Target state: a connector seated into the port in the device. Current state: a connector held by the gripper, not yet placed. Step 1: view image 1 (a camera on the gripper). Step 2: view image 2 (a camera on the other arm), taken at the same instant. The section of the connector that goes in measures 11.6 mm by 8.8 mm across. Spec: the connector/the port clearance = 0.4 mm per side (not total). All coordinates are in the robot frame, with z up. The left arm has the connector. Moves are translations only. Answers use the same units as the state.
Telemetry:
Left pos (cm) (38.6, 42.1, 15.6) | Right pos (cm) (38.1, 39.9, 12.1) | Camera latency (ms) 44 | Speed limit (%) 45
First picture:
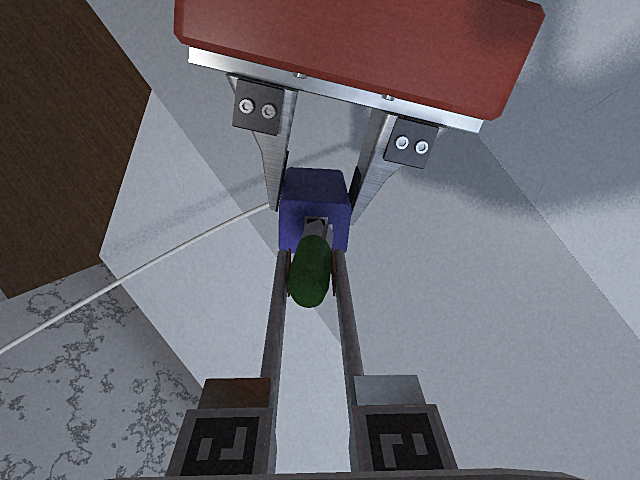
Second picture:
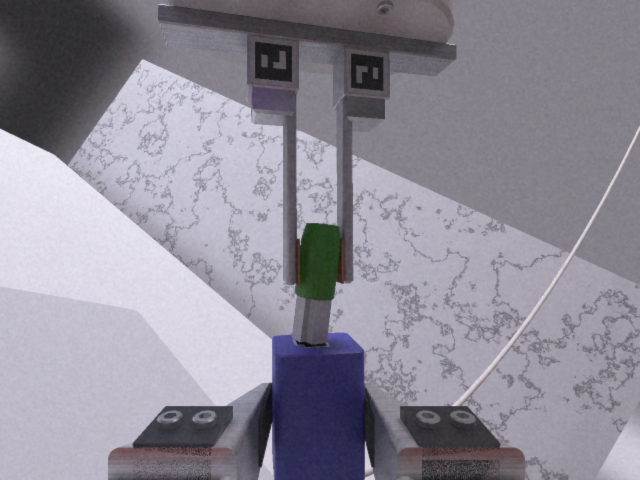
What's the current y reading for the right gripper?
39.9 cm
